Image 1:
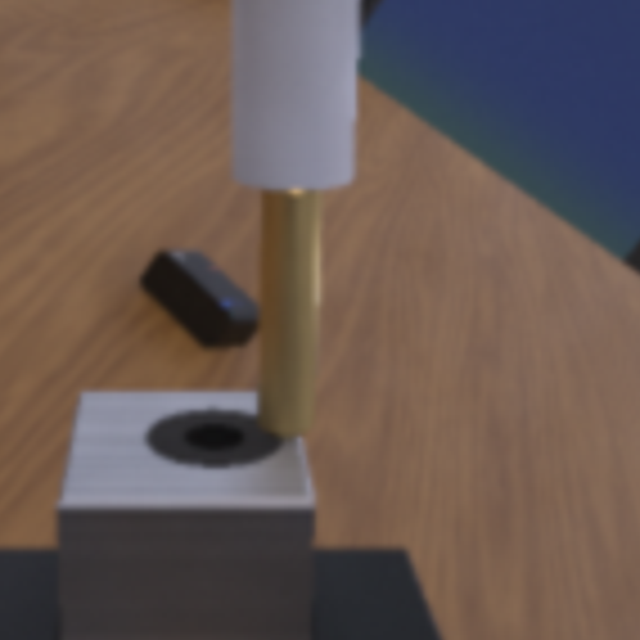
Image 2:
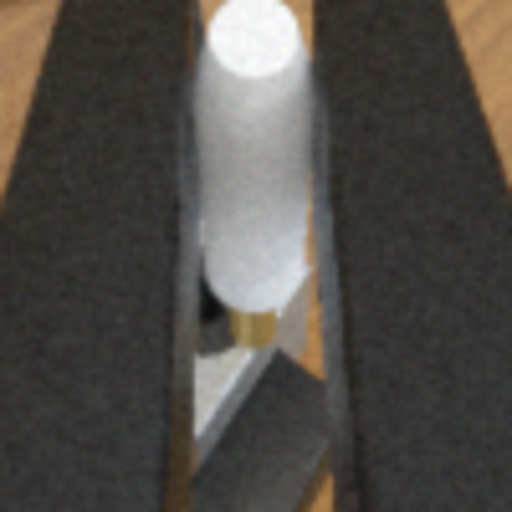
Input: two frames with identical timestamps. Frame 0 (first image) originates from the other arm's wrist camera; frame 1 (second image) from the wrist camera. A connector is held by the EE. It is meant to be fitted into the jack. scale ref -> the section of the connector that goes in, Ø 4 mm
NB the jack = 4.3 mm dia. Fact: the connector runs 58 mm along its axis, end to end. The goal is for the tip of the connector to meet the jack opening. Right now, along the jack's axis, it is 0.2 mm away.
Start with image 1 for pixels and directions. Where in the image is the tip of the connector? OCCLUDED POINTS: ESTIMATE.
(286, 430)

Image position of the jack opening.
(214, 437)

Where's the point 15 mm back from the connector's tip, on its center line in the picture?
(290, 221)

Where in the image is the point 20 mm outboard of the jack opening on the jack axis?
(216, 152)

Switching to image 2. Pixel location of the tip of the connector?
(253, 328)

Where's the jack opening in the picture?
(203, 301)

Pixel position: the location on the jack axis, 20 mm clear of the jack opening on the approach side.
(194, 227)

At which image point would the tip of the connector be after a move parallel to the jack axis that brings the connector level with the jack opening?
(253, 328)

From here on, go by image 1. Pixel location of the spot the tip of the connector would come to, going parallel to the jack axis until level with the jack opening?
(286, 433)

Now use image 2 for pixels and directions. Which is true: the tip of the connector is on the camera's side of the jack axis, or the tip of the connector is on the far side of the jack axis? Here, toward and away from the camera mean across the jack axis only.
camera's side

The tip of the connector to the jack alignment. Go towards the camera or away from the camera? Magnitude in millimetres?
3 mm away

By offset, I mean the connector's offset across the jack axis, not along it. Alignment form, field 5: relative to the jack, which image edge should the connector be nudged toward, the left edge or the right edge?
Left edge

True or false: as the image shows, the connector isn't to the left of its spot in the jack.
True

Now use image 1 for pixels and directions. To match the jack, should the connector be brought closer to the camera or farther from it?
Closer

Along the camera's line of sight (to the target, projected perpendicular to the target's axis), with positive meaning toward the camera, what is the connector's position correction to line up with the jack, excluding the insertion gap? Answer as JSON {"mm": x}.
{"mm": 1}
